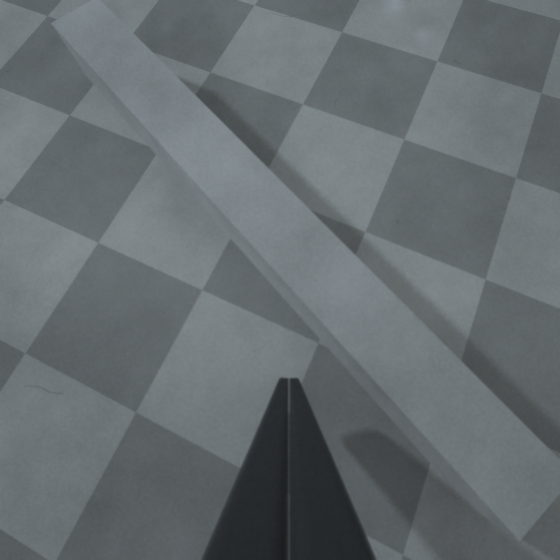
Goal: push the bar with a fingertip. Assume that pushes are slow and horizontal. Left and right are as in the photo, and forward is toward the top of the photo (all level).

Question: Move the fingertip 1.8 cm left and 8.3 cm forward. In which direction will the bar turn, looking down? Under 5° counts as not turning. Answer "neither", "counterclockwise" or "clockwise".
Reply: neither

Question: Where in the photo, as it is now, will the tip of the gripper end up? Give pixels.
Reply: (242, 171)

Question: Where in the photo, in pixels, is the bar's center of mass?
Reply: (255, 214)

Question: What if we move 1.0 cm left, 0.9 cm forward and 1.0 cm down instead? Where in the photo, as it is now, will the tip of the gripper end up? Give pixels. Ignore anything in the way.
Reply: (261, 361)
